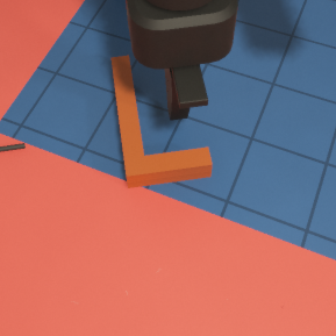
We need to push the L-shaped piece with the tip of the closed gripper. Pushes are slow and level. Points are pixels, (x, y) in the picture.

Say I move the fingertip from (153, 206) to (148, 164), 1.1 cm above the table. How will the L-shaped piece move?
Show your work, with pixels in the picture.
In the picture, it goes mostly up.
The center of mass is at (142, 131).
The push's line passes through the center of mass.
Pushing up, through the center of mass, slides it with almost no turn.
Answer: It slides along with almost no turn.
